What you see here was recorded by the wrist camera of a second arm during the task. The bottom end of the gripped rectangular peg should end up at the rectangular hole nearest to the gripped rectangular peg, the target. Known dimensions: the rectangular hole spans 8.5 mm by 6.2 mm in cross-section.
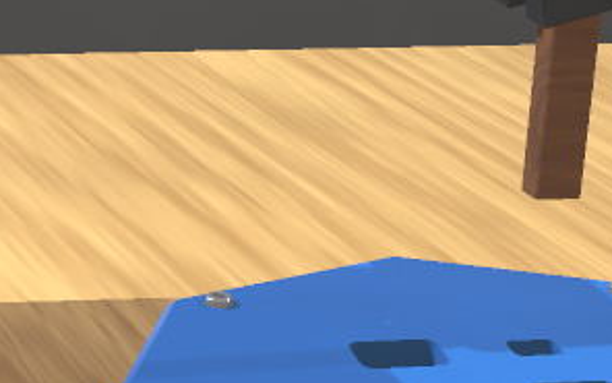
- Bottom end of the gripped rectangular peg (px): (550, 193)
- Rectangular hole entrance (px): (534, 347)
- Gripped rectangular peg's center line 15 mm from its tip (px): (561, 95)
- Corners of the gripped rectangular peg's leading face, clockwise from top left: (519, 188), (565, 187), (582, 198), (536, 200)
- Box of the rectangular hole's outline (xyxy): [503, 339, 566, 356]
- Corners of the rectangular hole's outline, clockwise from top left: (503, 341), (551, 339), (566, 354), (517, 356)
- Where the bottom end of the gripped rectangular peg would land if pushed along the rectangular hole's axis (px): (533, 343)
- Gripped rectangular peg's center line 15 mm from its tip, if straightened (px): (562, 95)
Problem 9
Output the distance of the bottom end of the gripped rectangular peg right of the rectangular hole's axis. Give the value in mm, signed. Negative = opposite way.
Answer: -0.3
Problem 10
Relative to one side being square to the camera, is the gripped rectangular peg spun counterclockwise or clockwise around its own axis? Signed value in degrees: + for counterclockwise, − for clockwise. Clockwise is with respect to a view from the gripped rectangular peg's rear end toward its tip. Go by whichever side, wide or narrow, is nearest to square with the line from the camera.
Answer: 29
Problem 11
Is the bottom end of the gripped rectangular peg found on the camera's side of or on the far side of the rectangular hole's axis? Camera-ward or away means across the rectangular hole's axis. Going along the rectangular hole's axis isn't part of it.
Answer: Far side
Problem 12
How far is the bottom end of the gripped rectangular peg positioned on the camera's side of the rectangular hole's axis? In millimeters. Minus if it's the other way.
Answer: -1.7
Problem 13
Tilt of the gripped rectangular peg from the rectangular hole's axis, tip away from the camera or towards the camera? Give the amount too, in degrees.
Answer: 1 deg towards
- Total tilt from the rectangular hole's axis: 1 deg
